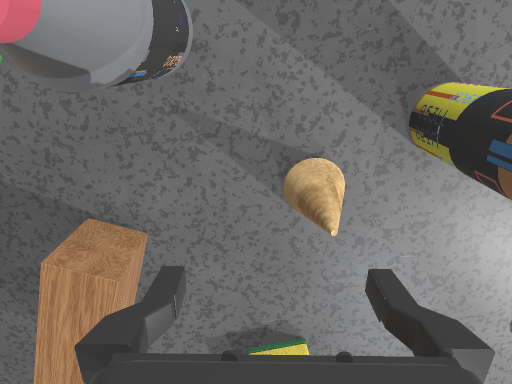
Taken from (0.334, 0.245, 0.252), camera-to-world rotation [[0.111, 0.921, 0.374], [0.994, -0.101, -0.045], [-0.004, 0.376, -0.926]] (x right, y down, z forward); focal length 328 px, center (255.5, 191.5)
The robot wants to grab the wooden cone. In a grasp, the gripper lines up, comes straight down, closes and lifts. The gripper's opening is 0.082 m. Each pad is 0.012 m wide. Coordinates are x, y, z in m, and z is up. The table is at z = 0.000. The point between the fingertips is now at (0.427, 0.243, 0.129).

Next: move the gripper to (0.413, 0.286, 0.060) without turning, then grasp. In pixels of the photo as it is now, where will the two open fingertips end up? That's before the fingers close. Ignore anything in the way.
(271, 185) and (402, 187)

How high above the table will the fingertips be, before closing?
0.060 m

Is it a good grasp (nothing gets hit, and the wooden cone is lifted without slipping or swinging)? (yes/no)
no

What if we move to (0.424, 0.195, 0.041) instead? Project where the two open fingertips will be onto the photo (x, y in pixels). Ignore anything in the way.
(142, 204) and (258, 205)

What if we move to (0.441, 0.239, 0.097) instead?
(193, 263) and (340, 265)
